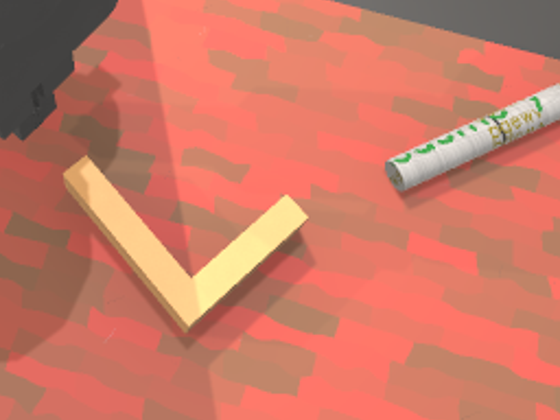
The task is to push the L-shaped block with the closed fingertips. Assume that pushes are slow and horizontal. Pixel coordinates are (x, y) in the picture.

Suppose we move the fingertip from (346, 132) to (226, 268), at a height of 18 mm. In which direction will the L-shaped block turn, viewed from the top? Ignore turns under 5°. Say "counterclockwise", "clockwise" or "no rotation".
clockwise
